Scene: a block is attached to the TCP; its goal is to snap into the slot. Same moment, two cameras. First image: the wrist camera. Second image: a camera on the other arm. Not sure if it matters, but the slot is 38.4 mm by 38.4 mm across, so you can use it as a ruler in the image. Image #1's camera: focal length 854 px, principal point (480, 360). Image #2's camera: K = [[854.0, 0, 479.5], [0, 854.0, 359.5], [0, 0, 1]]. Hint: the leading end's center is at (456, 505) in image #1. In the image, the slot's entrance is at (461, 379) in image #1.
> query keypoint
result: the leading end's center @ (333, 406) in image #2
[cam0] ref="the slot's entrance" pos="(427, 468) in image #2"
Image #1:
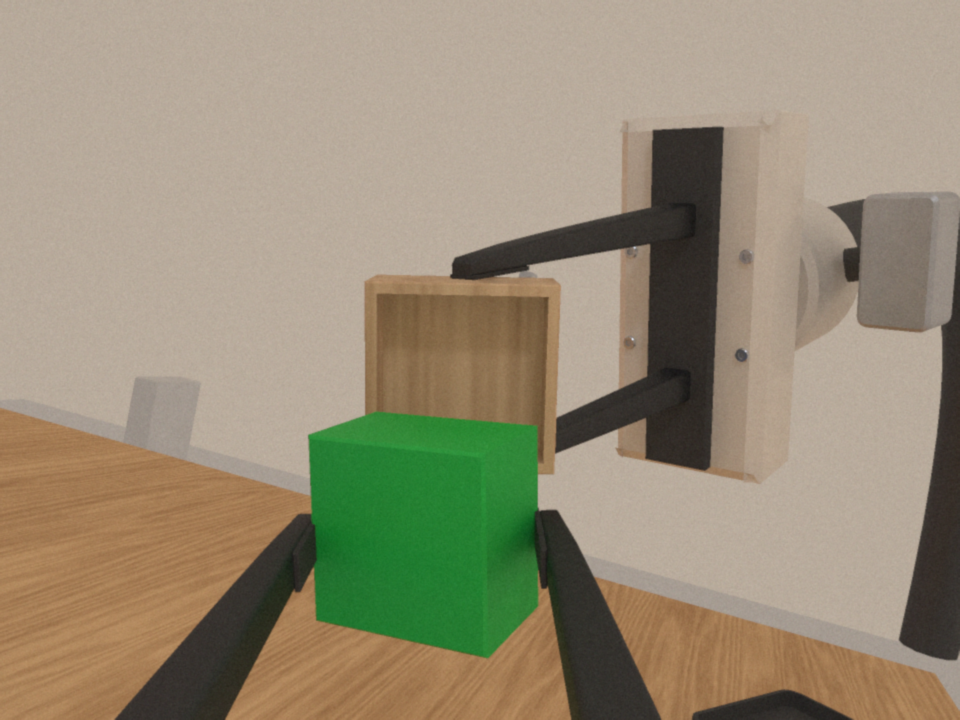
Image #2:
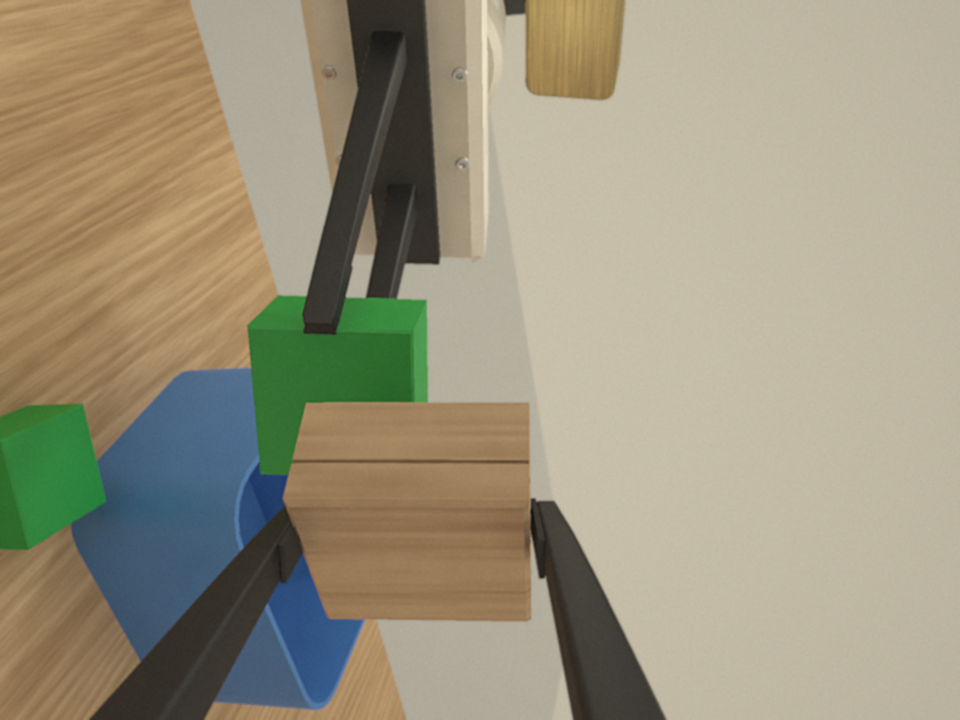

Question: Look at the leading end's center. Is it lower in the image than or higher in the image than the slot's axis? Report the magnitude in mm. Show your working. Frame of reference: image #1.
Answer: Leading end at (456, 505), slot at (461, 379)
Gap along the axis ≈ 17.9 mm
Pushed straight in, it lands at (458, 479)
Its miss has a component of 99.5 px down in the image
Scale that way ≈ 4.26 px/mm
Offset = 99.5 / 4.26 = 23.4 mm
So: lower, 23.4 mm

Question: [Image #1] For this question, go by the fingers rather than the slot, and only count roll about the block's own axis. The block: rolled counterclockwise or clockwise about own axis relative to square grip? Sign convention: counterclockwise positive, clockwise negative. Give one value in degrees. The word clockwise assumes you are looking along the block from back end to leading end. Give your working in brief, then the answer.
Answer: Across its leading end, its midline runs from (454, 420) to (457, 587)
Square in the fingers, that would run from (454, 420) to (458, 587)
So it's rolled about 0°
So: 0

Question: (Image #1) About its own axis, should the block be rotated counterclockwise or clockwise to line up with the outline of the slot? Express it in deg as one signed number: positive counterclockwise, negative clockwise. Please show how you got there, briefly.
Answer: Across its leading end, its midline runs from (454, 420) to (457, 587)
Matched to the slot, that would run from (457, 420) to (454, 586)
So it's rolled about 2° counterclockwise
So: -2

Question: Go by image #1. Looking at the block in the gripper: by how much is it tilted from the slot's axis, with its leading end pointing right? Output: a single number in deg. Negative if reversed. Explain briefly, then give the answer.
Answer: Leading end at (456, 505)
20 mm back along its center line: (407, 535)
If it were straight, that would be at (452, 540)
The difference has a component of 45.6 px left
At about 5.31 px/mm, that's 45.6 / 5.31 = 8.6 mm
Its back end leans asin(8.6 / 20) = 25° that way, so its leading end points right
So: +25

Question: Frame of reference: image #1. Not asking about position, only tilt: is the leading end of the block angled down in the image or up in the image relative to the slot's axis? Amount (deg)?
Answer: down, 1 degree

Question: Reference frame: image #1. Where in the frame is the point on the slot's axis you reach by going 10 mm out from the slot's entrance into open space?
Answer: (459, 388)

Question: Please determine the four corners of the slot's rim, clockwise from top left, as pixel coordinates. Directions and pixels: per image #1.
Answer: (376, 293), (548, 296), (543, 463), (376, 460)

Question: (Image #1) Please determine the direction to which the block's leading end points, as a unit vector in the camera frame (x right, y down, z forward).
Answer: [0.43, -0.13, 0.89]

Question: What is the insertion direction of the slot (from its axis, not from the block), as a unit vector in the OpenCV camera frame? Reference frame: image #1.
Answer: [0.01, -0.16, 0.99]

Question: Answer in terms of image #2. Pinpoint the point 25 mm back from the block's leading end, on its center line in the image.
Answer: (355, 367)

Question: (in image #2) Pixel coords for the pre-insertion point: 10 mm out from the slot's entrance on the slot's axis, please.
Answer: (431, 432)

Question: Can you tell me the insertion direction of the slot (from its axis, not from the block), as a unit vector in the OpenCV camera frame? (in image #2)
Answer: [-0.04, 0.72, -0.69]

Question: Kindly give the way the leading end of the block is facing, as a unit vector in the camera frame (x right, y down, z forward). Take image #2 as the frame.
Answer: [-0.07, 0.35, -0.93]

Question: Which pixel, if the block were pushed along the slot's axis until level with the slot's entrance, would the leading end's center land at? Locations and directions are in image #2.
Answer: (319, 469)
